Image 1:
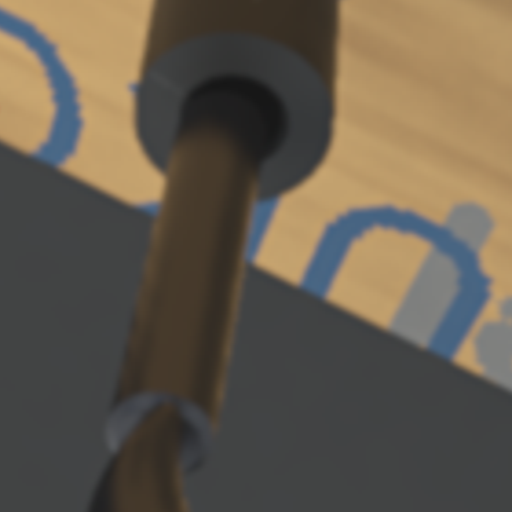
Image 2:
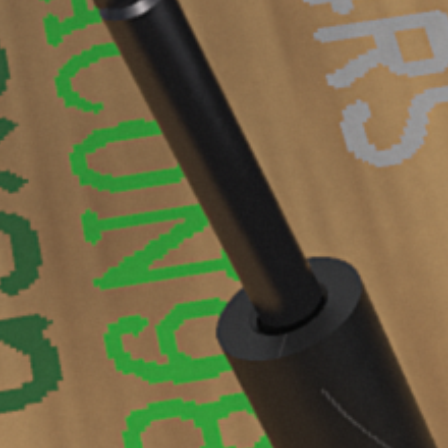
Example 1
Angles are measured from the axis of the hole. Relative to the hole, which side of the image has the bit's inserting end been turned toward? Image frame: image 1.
Right

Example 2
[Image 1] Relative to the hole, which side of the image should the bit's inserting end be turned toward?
Left

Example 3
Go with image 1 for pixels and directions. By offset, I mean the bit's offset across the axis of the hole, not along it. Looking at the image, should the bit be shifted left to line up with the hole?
No

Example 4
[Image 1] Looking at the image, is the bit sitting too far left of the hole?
Yes

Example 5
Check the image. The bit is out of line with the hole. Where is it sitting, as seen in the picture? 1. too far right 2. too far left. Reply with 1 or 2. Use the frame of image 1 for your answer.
2
